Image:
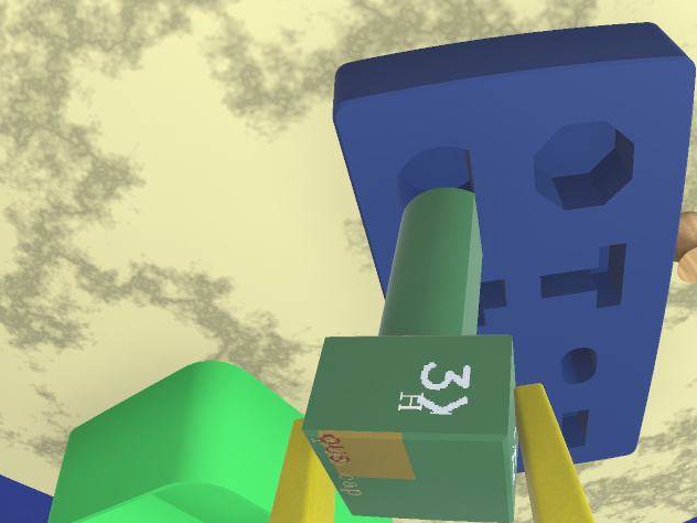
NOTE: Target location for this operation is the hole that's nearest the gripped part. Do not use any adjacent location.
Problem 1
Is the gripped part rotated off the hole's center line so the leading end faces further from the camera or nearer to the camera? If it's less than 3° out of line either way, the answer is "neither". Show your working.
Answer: If it were straight, the gripped part would be seen about 39° from end-on
It's seen about 41° from end-on
Its rear end leans 41 - 39 = 2° further from the camera, so its leading end points nearer to the camera
Final answer: neither

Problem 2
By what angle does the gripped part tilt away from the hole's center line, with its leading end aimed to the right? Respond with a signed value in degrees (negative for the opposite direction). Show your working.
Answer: Leading end at [450, 226]
50 mm back along its center line: [433, 359]
If it were straight, that would be at [472, 353]
The difference has a component of 38.8 px to the left
At about 4.03 px/mm, that's 38.8 / 4.03 = 9.6 mm
Its rear end leans asin(9.6 / 50) = 11° that way, so its leading end points to the right
Final answer: 11

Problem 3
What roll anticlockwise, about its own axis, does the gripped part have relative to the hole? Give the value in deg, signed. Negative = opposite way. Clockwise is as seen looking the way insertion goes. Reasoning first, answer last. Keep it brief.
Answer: Across its leading end, its midline runs from [412, 227] to [489, 224]
Matched to the hole, that would run from [412, 227] to [489, 224]
So it's rolled about 0°
Final answer: 0

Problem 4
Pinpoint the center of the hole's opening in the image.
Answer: [444, 187]

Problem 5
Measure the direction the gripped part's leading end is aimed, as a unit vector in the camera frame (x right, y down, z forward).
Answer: [0.15, -0.81, 0.57]

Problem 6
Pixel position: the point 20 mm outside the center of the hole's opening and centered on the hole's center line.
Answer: [451, 225]

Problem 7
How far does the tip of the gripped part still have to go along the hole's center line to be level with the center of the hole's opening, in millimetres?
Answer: 20.2 mm

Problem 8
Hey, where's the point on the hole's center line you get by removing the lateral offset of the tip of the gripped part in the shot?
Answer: [451, 226]

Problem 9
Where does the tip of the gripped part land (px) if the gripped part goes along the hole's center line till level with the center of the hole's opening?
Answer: [443, 187]
